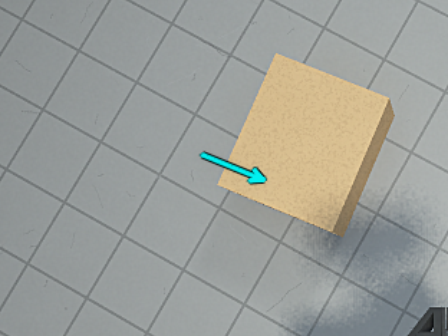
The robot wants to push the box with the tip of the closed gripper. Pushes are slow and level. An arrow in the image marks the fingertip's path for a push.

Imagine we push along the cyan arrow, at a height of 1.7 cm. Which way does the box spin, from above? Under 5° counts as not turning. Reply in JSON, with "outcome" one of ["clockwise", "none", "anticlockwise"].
{"outcome": "anticlockwise"}
